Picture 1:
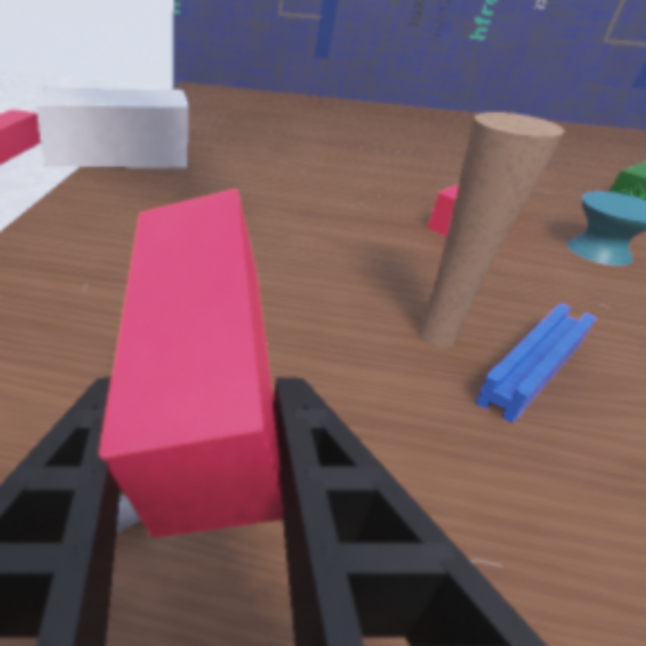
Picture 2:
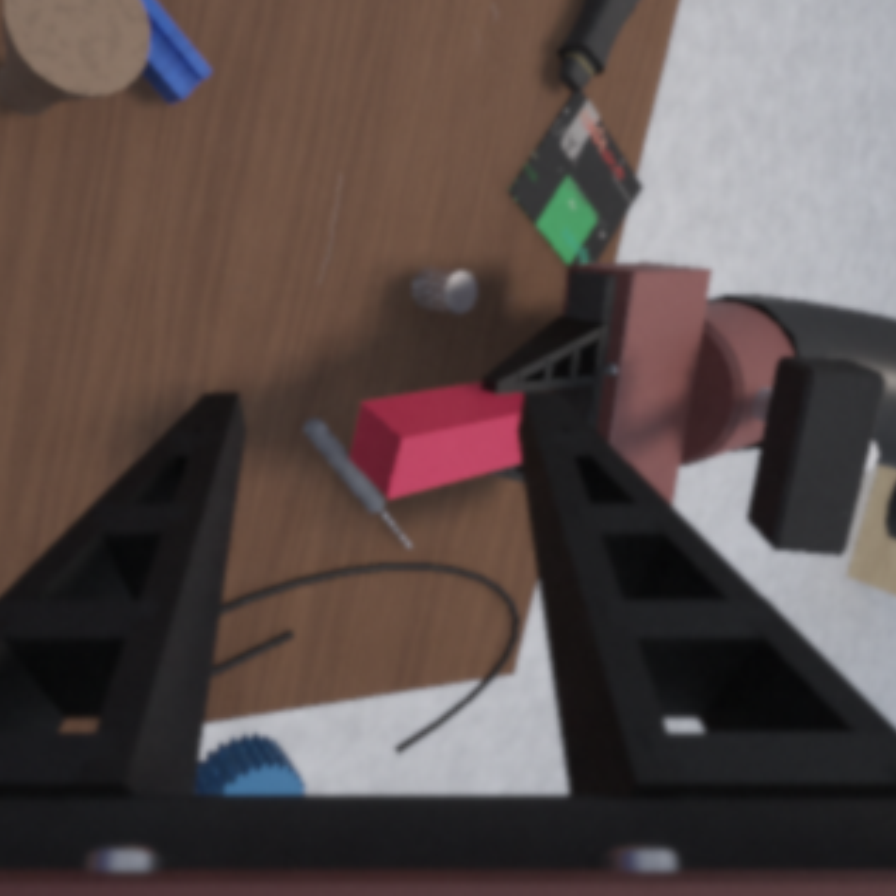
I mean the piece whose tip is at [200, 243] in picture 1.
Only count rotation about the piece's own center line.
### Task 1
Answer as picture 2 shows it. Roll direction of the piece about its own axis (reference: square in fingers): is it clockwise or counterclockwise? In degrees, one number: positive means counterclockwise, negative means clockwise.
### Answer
-15
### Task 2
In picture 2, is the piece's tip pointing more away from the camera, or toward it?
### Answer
toward
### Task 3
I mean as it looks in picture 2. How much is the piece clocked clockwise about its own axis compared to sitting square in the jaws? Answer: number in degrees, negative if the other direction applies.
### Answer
15
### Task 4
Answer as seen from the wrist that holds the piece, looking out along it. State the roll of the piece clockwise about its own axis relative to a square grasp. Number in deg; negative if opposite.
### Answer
-15
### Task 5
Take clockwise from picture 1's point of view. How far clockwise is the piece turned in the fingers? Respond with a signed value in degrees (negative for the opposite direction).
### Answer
-15
